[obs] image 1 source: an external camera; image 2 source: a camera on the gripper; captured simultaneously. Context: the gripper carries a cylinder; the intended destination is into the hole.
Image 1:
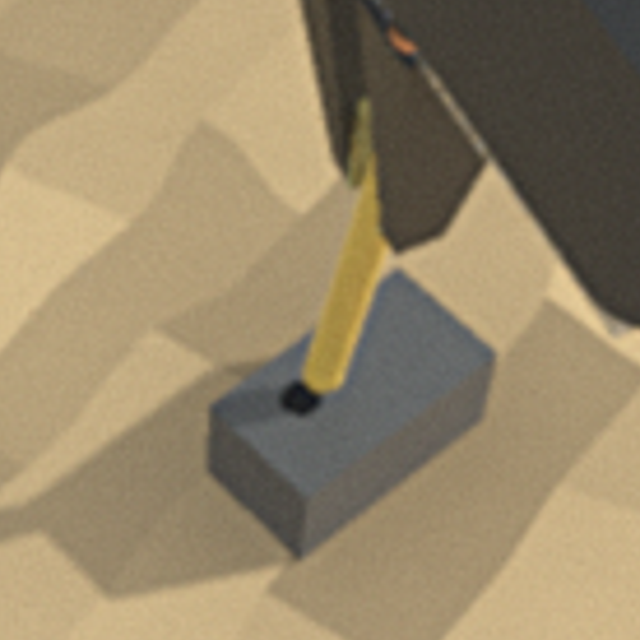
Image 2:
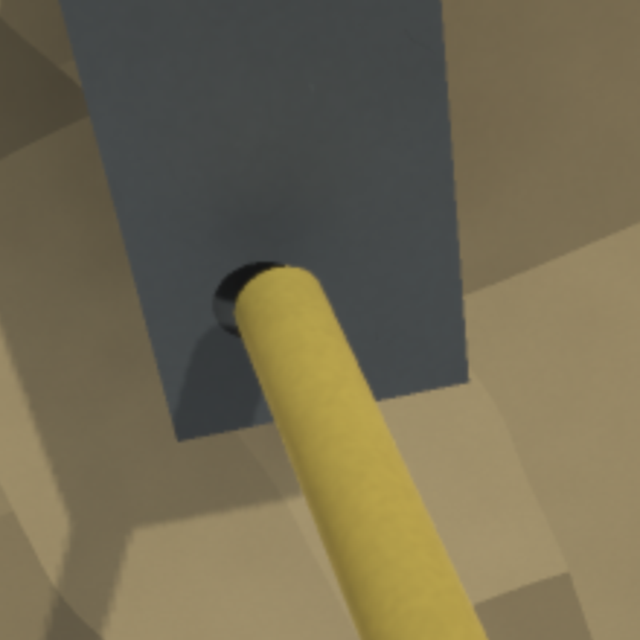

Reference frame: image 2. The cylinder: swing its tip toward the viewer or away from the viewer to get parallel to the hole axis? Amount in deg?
0 degrees
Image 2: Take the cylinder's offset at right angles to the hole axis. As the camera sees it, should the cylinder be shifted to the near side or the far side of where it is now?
the far side
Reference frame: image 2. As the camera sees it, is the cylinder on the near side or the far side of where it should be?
the near side
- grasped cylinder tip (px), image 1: [322, 373]
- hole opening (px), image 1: [300, 398]
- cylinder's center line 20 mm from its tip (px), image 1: [343, 313]
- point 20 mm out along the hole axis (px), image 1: [307, 329]
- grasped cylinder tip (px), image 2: [278, 305]
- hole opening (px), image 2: [260, 301]
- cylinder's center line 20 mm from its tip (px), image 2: [353, 478]
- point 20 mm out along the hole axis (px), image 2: [289, 473]
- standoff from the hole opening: 5.5 mm
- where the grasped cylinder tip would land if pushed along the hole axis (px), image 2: [270, 262]
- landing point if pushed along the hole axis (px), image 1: [320, 392]
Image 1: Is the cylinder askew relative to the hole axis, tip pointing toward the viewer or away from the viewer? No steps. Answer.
away
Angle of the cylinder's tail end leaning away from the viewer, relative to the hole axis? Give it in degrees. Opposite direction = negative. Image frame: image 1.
-5
